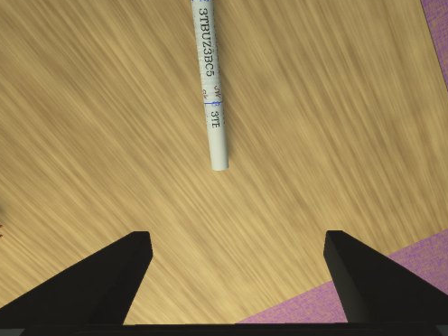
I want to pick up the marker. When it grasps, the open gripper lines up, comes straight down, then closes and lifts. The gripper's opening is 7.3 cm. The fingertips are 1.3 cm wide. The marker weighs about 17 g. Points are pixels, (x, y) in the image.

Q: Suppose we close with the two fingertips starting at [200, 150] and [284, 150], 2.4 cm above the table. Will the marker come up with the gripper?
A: No
